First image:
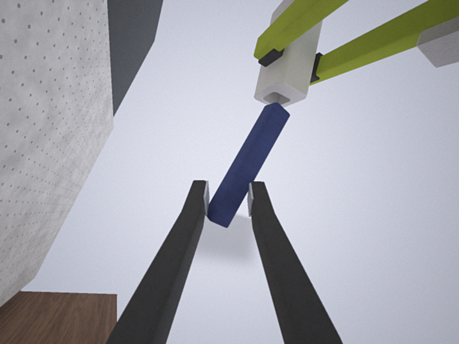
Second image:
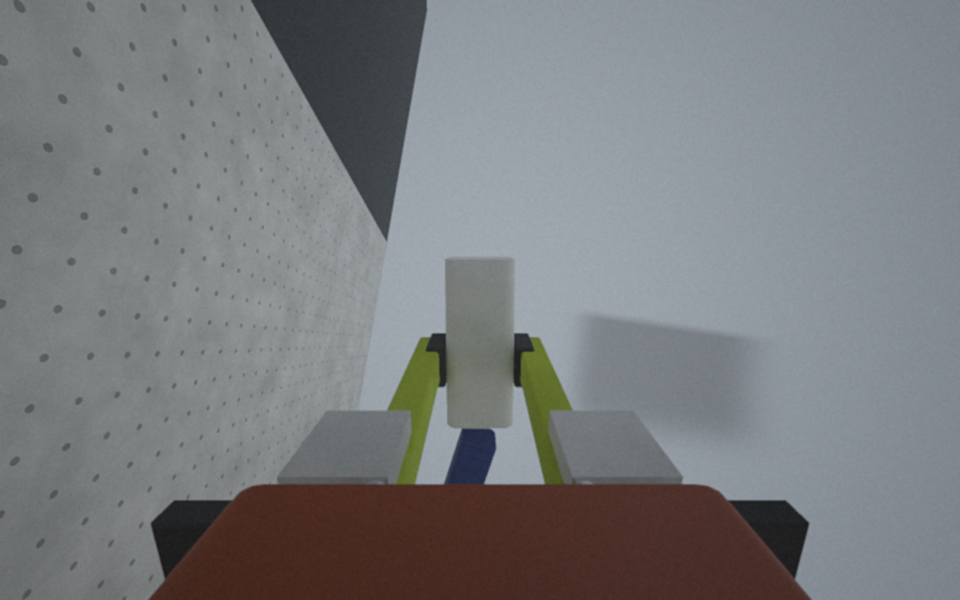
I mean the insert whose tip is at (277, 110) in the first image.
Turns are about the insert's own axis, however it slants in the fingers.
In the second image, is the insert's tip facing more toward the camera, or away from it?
toward
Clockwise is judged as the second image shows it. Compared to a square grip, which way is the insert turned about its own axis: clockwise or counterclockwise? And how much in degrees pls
27 deg counterclockwise
